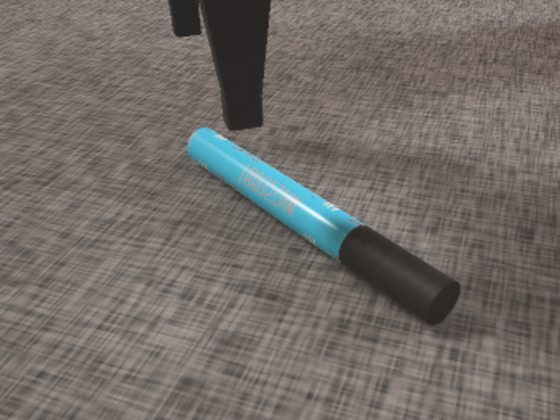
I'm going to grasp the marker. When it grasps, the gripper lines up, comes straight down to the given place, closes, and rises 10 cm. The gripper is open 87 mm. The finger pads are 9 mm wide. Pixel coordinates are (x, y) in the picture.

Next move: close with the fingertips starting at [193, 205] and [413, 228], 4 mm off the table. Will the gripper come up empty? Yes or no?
No
